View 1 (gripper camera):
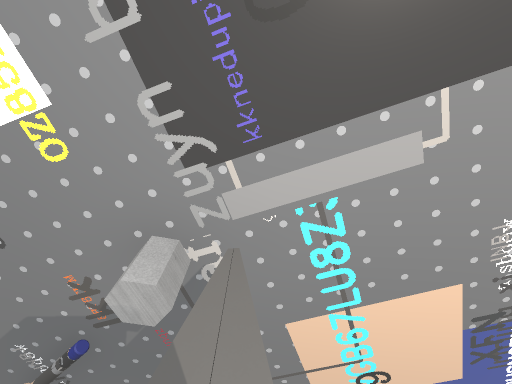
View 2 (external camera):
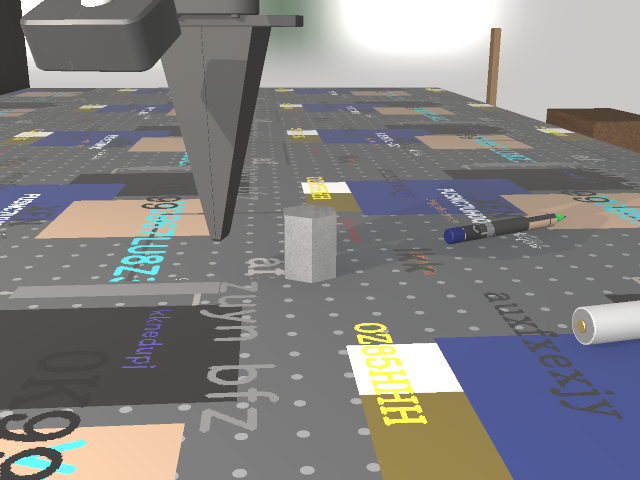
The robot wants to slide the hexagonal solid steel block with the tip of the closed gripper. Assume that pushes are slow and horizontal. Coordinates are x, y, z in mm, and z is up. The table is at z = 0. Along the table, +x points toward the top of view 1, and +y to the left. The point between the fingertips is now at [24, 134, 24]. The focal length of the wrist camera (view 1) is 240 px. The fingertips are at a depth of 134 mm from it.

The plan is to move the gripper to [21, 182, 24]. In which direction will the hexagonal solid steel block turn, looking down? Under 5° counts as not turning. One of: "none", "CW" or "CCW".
CCW

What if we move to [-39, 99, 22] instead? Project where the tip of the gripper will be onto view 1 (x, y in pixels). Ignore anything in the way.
[290, 331]
